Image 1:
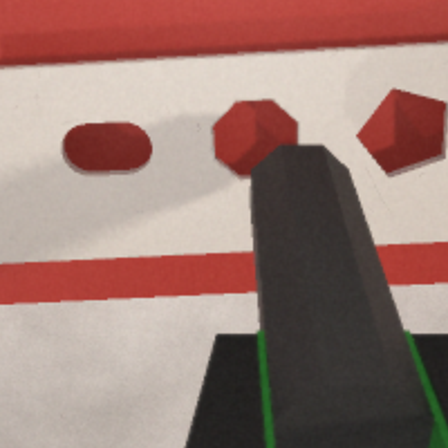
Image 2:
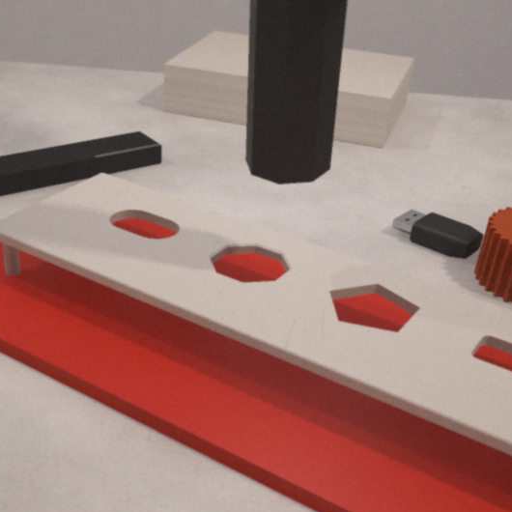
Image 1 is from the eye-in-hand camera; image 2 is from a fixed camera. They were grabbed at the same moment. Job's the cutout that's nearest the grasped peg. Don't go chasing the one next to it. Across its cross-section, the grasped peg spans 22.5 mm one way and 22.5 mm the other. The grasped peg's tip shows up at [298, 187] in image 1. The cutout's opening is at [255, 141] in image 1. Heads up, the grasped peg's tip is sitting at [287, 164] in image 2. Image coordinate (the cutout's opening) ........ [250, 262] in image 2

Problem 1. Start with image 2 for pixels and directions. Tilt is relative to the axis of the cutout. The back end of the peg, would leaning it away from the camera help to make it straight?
Yes
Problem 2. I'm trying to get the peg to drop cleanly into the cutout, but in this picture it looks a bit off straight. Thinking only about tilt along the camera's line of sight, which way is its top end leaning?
Toward the camera
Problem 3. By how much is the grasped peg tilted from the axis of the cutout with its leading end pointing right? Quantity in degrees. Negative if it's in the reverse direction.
3
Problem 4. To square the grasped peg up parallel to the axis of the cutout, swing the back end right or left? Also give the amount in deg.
3 degrees right
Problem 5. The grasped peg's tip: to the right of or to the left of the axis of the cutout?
right
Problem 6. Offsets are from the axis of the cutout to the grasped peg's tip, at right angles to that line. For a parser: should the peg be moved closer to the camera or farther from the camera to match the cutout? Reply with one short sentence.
It should be moved farther from the camera.
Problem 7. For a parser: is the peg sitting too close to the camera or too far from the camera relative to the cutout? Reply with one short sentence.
It is too close to the camera.
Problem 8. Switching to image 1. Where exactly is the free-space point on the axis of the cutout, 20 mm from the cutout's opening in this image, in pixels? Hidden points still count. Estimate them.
[259, 169]
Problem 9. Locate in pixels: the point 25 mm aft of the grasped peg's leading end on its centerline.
[311, 250]
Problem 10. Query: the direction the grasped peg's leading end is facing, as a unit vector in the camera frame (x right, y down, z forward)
[-0.01, -0.48, 0.88]
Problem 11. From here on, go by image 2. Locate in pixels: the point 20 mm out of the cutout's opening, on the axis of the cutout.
[255, 203]
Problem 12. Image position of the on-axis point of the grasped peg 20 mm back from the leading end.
[291, 96]
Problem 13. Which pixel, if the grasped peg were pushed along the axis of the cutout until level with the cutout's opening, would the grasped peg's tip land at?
[275, 269]
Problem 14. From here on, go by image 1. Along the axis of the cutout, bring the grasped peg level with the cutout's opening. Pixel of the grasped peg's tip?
[286, 136]
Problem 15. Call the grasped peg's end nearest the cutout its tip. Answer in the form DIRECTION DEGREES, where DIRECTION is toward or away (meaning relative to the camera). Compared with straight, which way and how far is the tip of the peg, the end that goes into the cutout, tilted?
toward 6
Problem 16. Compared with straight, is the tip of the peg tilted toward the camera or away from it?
The tip is tilted 6° toward the camera.
